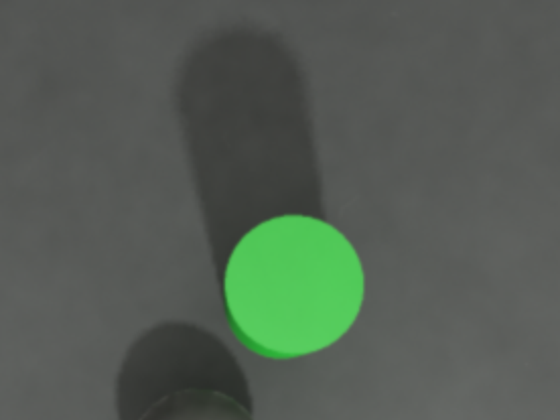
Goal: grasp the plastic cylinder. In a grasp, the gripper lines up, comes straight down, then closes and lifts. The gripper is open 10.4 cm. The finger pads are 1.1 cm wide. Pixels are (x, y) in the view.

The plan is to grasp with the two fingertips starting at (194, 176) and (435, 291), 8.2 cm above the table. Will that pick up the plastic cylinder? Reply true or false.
false
